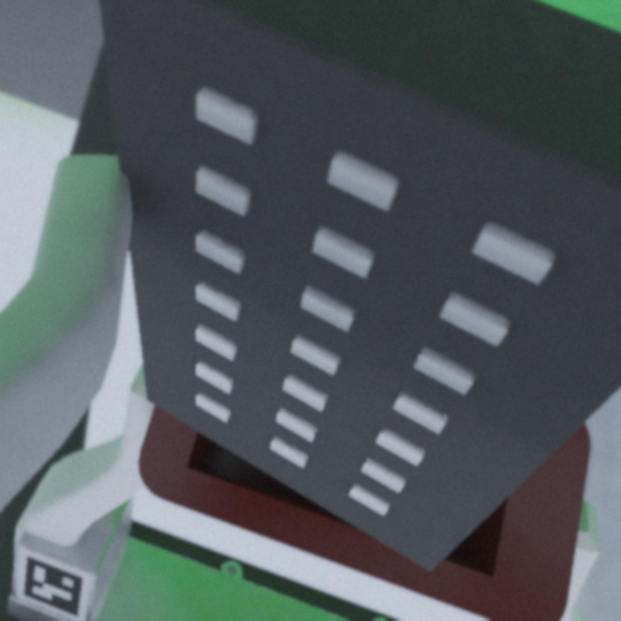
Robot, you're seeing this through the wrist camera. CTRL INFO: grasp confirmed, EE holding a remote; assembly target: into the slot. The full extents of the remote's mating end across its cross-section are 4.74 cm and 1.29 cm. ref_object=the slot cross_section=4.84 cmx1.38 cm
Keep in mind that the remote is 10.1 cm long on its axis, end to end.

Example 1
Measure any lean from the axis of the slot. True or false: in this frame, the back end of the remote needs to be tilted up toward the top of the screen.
False
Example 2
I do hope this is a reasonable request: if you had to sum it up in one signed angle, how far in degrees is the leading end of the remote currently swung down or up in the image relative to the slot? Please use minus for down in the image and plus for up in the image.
-14°
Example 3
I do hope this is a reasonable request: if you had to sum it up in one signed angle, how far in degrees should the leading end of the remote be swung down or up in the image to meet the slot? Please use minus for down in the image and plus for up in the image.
+14°
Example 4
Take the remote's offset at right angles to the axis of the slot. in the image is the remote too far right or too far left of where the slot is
too far left
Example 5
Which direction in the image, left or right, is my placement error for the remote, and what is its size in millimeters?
Left, 7 mm
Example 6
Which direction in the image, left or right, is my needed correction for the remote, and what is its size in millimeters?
Right, 7 mm
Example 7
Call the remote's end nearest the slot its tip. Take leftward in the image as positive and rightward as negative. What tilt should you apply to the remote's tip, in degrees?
-5°
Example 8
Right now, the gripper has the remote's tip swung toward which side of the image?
Left
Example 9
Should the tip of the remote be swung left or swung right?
It should be swung right.
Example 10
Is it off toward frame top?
Yes
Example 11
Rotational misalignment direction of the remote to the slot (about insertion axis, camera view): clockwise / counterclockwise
clockwise
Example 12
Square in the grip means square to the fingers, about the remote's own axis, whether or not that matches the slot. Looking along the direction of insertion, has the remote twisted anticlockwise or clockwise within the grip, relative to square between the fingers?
clockwise
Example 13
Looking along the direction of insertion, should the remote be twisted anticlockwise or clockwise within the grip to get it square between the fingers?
anticlockwise
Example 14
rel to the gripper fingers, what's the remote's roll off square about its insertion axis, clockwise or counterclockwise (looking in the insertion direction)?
clockwise
